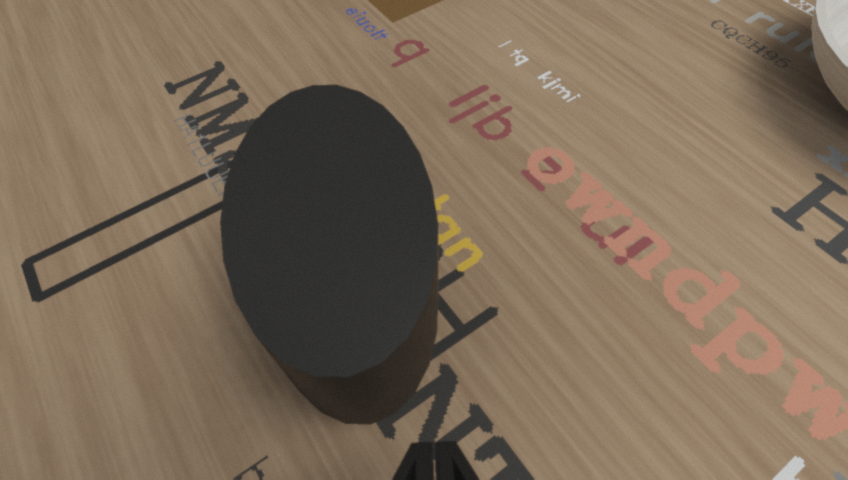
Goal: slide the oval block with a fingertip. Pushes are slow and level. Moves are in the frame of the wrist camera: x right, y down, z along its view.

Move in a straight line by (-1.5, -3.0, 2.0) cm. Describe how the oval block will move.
It slides along with almost no turn.
